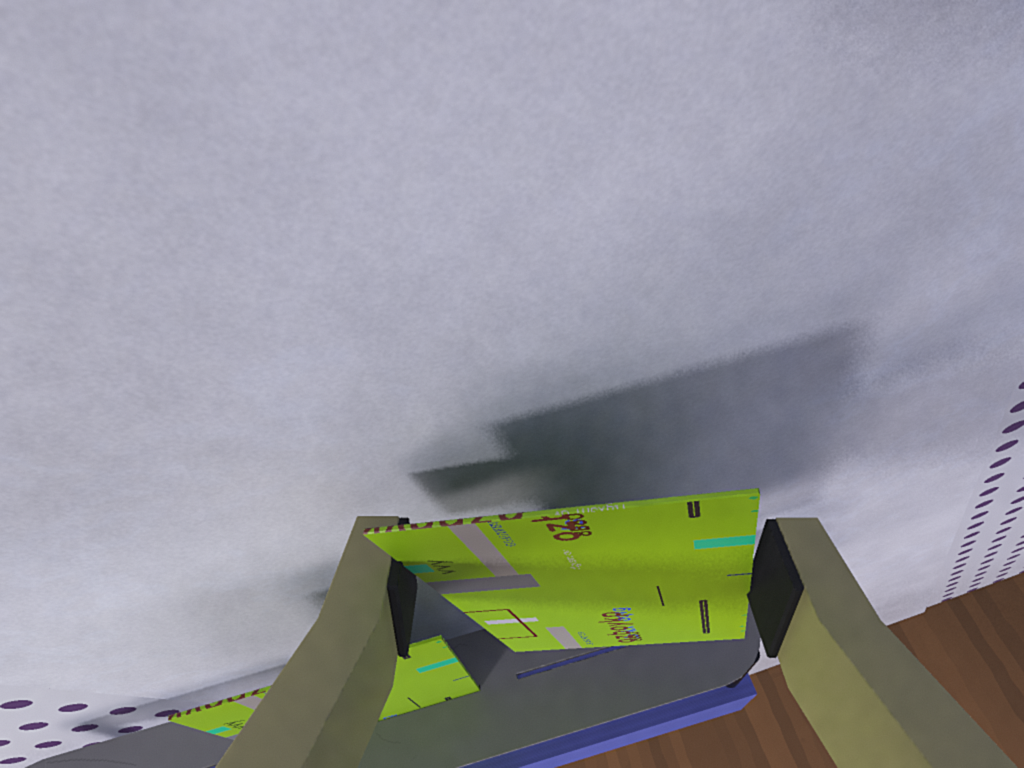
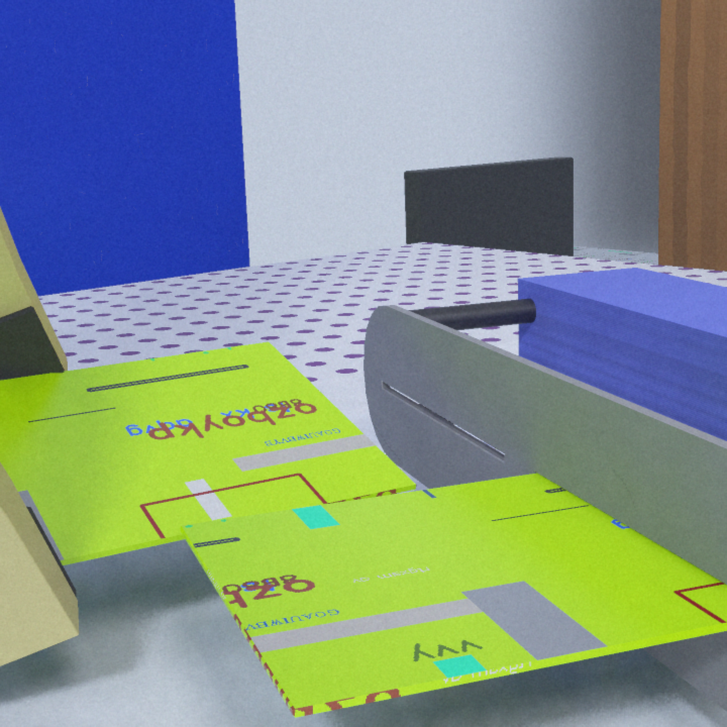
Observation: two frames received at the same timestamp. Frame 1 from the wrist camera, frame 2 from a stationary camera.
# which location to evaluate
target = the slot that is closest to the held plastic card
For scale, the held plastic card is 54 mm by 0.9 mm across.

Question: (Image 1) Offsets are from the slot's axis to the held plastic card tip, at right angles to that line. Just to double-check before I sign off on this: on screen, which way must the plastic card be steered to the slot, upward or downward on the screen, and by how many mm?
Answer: Upward, 3.6 mm
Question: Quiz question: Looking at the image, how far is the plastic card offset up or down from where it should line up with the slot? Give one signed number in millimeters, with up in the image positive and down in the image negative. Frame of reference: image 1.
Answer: -3.6 mm
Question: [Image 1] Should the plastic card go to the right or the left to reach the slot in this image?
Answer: The left
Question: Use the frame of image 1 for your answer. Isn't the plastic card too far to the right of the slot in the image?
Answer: Yes
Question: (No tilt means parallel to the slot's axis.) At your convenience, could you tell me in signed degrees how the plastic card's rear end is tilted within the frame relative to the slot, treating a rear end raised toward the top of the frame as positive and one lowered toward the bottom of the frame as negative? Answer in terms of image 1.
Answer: -2°
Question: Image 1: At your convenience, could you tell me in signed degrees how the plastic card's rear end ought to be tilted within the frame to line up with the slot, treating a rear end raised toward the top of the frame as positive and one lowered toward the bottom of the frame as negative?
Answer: +2°
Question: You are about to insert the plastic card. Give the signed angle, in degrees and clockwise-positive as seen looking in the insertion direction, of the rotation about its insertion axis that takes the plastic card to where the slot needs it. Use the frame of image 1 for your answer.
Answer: -15°
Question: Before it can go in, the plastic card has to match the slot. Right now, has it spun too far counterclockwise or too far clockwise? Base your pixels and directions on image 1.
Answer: clockwise
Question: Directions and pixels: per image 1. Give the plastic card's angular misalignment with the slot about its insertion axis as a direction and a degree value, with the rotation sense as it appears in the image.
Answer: clockwise 15 deg
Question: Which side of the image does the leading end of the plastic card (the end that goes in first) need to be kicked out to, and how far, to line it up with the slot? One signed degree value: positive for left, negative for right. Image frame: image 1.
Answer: 9°
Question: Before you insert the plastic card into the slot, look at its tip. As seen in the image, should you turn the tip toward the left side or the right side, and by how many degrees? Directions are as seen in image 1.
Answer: The left side, 9 degrees
